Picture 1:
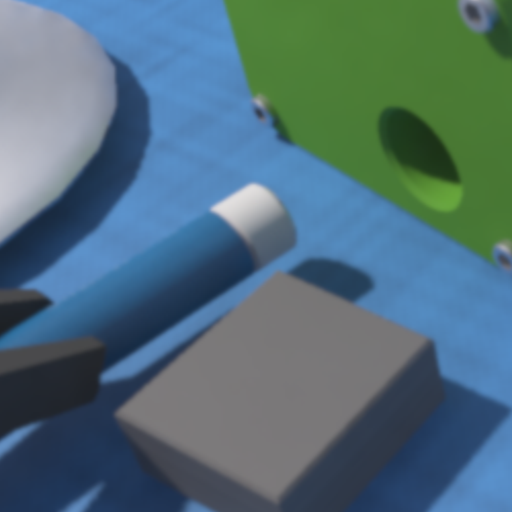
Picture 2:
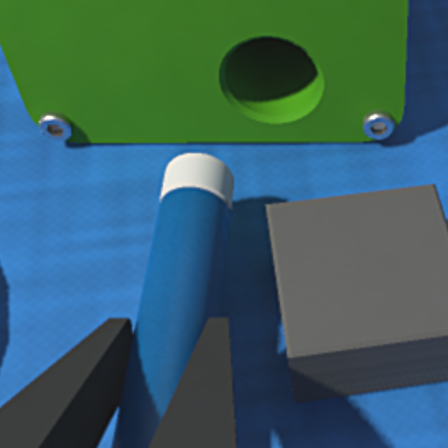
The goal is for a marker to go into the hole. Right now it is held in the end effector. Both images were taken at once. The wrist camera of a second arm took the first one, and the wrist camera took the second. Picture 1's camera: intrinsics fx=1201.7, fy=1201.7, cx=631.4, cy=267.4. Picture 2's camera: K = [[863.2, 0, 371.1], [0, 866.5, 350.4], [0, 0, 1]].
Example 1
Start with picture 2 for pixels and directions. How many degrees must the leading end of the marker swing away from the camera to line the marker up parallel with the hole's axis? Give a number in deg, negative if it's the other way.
0
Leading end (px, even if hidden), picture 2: (200, 175)
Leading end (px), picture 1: (276, 214)
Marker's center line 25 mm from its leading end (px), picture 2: (184, 272)
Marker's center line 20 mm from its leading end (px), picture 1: (181, 274)
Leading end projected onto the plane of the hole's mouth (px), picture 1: (375, 150)
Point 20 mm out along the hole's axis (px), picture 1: (333, 216)
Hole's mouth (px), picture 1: (419, 159)
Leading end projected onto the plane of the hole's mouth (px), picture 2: (212, 98)
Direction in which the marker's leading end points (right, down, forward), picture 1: [0.65, -0.54, 0.54]
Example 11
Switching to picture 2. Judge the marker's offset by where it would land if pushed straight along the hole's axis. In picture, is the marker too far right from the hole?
No
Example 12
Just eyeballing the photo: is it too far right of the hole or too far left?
It's too far left.
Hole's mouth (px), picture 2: (271, 81)
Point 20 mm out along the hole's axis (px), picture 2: (265, 147)
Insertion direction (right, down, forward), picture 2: [-0.01, -0.82, 0.58]
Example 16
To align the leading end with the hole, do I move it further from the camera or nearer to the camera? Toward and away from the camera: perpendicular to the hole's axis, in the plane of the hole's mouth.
Nearer
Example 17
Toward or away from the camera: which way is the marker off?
Away from the camera
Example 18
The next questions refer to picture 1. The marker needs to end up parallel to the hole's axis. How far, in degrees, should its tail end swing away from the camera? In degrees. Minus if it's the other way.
0
